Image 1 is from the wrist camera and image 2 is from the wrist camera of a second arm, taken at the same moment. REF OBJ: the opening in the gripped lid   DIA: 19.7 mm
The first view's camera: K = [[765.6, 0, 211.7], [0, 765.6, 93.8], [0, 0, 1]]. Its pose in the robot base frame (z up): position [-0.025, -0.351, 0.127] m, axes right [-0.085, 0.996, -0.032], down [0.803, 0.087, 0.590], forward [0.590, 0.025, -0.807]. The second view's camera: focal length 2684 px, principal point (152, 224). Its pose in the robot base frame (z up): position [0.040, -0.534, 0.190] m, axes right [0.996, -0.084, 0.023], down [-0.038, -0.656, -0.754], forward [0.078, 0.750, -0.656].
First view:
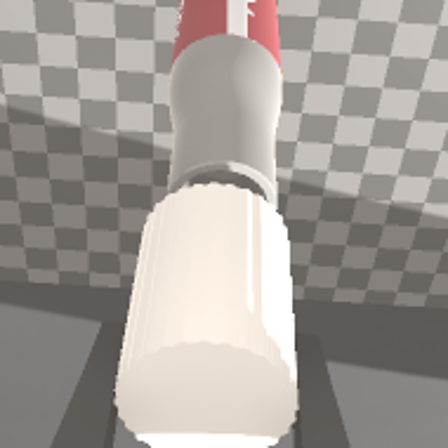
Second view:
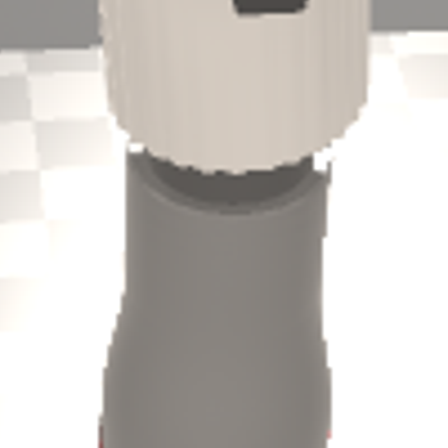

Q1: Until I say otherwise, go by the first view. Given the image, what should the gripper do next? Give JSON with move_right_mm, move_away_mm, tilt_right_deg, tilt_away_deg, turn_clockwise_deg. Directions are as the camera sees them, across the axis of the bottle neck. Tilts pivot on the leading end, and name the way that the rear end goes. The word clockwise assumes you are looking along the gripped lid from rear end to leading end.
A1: {"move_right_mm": 0.9, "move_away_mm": -0.3, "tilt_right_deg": 1, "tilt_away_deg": 5, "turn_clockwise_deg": 0}
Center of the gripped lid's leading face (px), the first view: (215, 240)
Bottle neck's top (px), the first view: (221, 204)
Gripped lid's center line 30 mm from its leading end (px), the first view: (206, 397)
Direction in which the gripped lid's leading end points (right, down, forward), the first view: [0.04, -0.51, 0.86]
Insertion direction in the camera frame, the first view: [0.03, -0.59, 0.81]
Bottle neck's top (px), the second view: (229, 149)
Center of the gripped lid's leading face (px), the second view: (238, 86)
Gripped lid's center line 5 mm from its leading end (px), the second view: (235, 43)
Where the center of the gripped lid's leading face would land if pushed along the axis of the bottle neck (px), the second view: (234, 155)
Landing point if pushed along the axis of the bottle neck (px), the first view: (216, 205)

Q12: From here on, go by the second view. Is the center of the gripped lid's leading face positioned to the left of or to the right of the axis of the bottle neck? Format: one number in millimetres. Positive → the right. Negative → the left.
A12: 0.5
